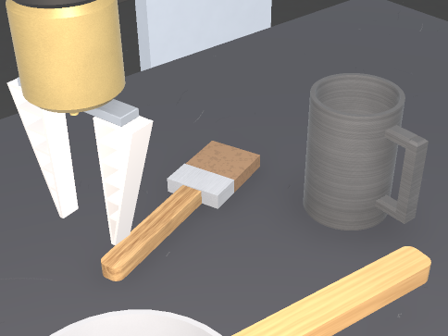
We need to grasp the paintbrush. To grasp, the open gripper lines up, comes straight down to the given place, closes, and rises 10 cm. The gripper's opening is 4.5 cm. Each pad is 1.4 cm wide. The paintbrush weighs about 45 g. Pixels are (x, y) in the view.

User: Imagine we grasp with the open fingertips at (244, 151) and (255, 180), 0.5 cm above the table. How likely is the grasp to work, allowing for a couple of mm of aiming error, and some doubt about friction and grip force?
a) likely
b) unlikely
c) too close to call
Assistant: b
